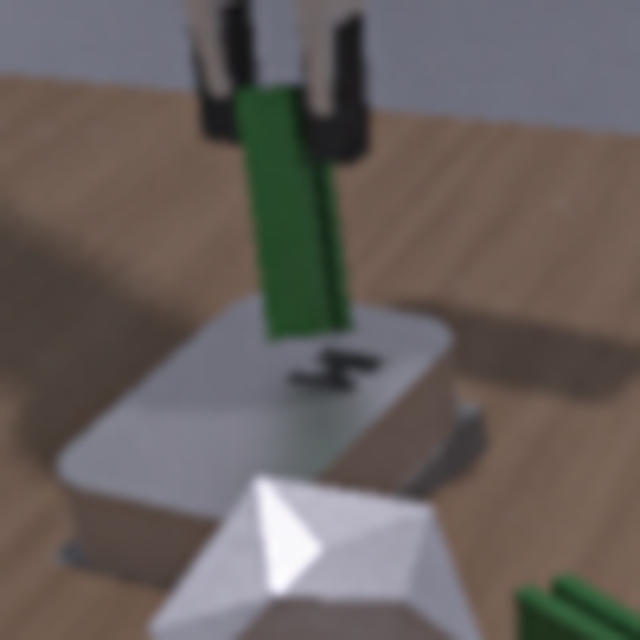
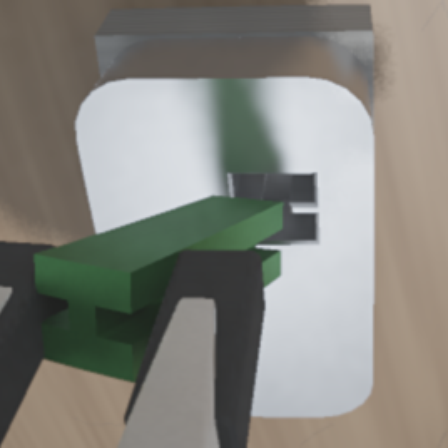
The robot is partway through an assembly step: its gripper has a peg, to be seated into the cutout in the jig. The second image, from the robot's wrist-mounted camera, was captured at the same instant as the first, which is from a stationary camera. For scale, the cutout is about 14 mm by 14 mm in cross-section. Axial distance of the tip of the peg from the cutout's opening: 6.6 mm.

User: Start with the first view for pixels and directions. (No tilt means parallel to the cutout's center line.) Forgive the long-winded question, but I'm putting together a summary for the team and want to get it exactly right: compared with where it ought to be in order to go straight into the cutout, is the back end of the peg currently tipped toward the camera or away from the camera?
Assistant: Away
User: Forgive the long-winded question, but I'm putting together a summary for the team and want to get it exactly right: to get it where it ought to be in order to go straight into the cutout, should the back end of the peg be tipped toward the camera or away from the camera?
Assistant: Toward
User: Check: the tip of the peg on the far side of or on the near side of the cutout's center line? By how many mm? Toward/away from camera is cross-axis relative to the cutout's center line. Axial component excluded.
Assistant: far side, 1.9 mm
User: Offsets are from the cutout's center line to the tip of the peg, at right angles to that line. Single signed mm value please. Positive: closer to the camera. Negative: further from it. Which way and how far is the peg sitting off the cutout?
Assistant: -1.9
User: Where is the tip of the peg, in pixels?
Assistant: (311,337)
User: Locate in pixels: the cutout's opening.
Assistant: (335,369)
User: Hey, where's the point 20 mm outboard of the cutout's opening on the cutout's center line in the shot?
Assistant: (323,279)
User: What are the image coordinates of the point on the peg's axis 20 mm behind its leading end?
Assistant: (298,234)
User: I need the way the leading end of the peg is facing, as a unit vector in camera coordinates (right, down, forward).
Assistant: [0.10, 0.97, 0.21]
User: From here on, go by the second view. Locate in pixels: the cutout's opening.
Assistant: (274,210)
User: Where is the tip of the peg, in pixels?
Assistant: (246,235)
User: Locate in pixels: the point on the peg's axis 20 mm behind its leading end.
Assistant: (193,262)
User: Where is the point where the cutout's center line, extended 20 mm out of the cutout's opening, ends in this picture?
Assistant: (265,284)
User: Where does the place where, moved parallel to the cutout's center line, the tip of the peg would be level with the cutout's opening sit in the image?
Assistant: (250,213)
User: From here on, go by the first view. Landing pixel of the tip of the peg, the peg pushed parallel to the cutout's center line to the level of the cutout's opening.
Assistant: (315,367)
